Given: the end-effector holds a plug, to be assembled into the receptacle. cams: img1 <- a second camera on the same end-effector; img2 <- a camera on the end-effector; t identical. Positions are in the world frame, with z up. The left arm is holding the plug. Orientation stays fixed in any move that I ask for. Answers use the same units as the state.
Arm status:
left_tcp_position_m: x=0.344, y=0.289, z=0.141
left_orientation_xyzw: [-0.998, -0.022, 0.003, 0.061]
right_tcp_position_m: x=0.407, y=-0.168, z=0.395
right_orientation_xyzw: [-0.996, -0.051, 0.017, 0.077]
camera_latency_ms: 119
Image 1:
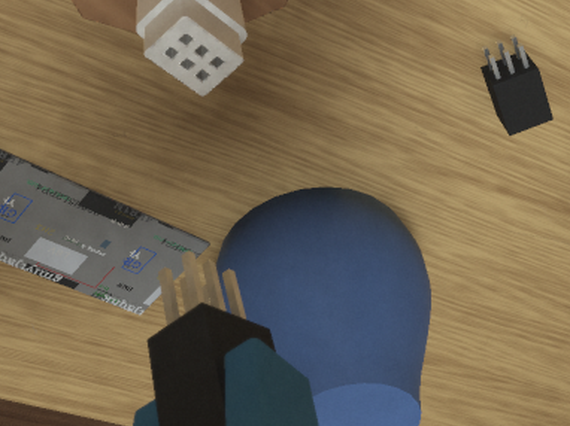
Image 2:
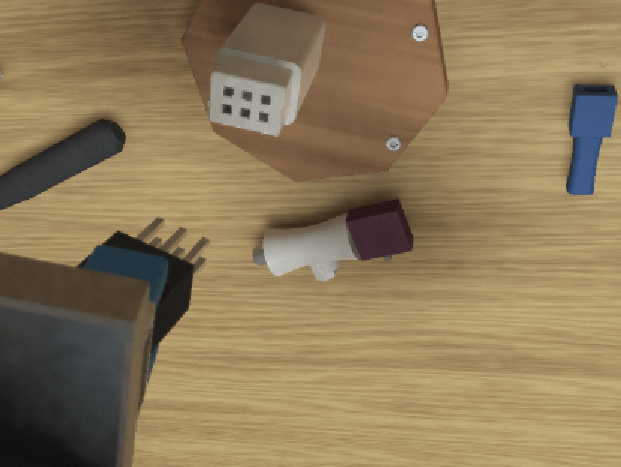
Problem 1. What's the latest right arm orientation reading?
[-0.996, -0.051, 0.017, 0.077]

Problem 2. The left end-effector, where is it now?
x=0.344, y=0.289, z=0.141
